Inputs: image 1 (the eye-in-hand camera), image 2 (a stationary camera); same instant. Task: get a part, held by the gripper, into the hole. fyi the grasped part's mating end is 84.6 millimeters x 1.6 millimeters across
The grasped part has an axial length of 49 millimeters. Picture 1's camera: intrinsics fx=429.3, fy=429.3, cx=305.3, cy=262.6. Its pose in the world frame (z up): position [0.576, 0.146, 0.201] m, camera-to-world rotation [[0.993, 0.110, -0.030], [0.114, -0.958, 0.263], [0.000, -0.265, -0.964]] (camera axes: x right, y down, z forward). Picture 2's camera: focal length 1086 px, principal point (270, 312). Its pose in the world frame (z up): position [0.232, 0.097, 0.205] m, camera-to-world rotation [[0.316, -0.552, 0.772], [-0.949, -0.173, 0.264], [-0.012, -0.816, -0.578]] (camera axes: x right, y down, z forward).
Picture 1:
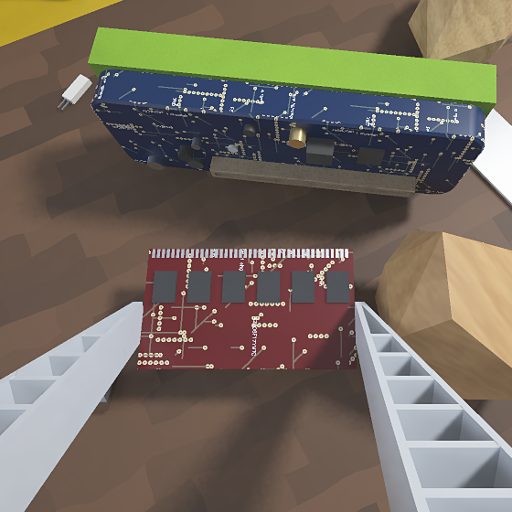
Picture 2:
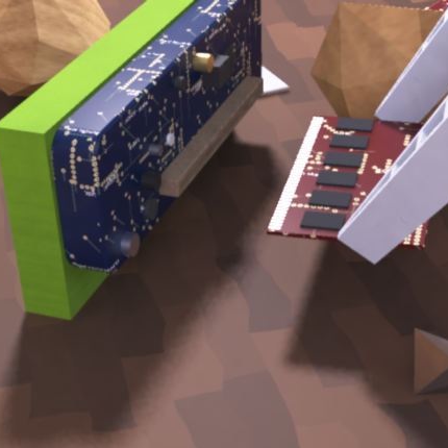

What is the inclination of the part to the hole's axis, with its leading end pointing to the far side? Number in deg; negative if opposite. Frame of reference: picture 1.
1
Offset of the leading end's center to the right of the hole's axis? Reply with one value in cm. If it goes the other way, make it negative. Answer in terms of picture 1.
-2.16
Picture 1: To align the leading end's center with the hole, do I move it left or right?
right
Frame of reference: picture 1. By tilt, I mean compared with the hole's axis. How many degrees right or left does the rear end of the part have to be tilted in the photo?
7° left.
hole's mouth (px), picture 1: (311, 184)
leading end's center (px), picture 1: (251, 248)
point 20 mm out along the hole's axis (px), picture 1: (306, 227)
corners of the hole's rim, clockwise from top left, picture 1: (217, 173), (407, 193), (405, 195), (218, 175)
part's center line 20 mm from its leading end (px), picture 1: (249, 296)
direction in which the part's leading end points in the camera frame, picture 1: [0.00, -0.96, 0.27]
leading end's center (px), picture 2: (292, 169)
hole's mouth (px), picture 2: (224, 132)
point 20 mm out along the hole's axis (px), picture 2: (276, 139)
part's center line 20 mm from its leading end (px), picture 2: (350, 174)
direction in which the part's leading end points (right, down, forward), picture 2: [-0.98, -0.11, 0.18]
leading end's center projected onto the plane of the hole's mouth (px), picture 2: (203, 156)
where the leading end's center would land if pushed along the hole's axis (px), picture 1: (262, 178)
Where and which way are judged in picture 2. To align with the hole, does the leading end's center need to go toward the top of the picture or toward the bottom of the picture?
up
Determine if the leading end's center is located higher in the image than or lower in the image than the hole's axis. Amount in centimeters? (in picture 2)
0.94 cm lower
